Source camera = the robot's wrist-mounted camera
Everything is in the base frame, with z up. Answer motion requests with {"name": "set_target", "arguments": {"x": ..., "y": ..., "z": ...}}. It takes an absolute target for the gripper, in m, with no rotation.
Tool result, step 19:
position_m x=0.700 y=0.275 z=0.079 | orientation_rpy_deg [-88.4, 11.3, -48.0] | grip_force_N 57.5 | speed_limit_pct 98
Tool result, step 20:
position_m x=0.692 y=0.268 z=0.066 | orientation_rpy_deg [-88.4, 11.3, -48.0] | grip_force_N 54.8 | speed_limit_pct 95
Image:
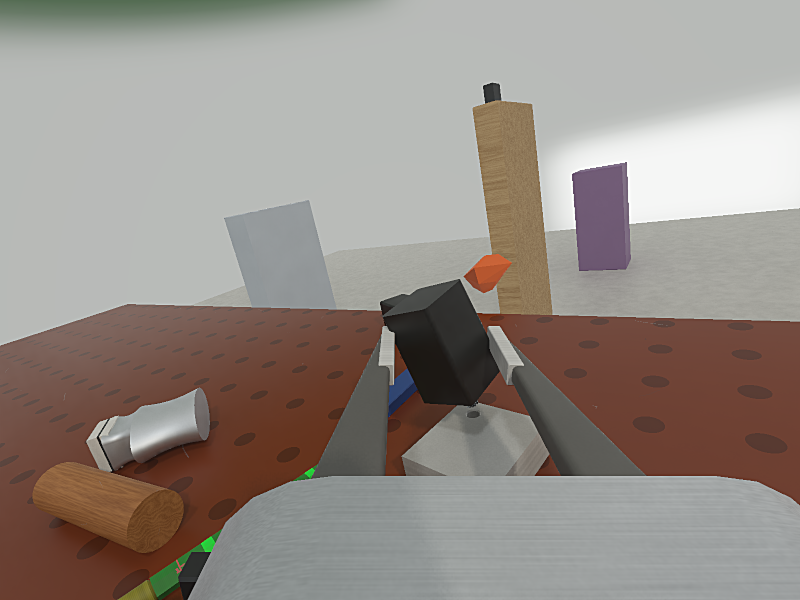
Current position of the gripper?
x=0.692 y=0.268 z=0.066
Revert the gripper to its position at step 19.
{"name": "set_target", "arguments": {"x": 0.700, "y": 0.275, "z": 0.079}}
